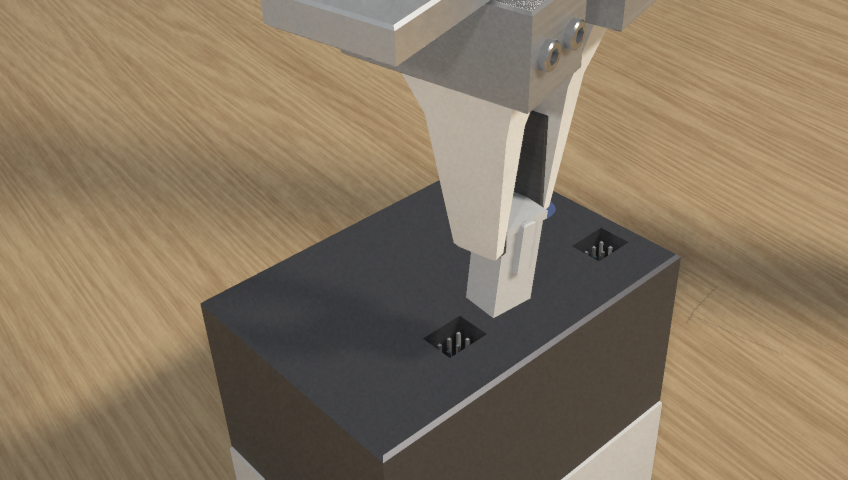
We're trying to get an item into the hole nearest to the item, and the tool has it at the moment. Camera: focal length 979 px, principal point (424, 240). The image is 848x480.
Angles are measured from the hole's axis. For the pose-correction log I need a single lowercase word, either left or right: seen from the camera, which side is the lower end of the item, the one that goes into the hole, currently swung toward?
left
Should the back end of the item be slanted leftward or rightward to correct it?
It should be slanted leftward.
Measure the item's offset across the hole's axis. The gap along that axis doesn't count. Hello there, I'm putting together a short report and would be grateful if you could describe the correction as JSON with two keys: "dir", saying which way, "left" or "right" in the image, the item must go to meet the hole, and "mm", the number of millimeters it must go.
{"dir": "left", "mm": 9.7}
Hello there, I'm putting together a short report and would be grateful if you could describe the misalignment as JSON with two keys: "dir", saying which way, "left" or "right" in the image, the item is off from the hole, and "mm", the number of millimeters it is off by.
{"dir": "right", "mm": 9.7}
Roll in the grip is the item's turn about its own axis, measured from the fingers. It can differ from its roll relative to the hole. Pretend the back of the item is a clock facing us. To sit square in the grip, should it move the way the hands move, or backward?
It should move backward, 14.8°.
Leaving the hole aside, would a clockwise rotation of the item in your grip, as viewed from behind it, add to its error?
Yes
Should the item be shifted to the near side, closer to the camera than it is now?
No
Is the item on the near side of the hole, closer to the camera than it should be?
Yes
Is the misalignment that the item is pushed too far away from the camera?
No
